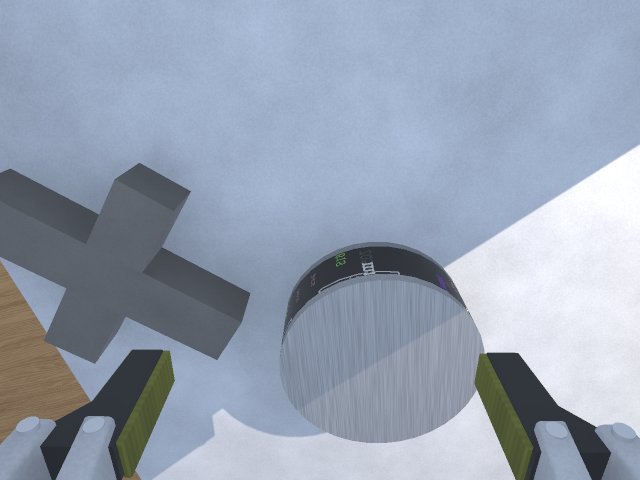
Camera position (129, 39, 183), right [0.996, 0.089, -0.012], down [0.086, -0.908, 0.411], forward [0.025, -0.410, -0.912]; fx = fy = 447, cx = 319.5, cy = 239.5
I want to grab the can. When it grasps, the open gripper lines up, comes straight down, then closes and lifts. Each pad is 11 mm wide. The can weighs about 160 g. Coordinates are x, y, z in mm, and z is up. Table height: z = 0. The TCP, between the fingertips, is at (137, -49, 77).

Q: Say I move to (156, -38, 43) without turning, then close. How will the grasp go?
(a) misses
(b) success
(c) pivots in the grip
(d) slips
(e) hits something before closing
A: a

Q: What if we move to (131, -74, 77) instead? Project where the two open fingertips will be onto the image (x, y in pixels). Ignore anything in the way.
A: (157, 426) and (439, 429)

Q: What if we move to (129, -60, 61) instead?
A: (165, 357) and (430, 360)

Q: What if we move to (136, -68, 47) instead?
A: (197, 350) and (436, 352)

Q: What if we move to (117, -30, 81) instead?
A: (90, 313) and (422, 316)
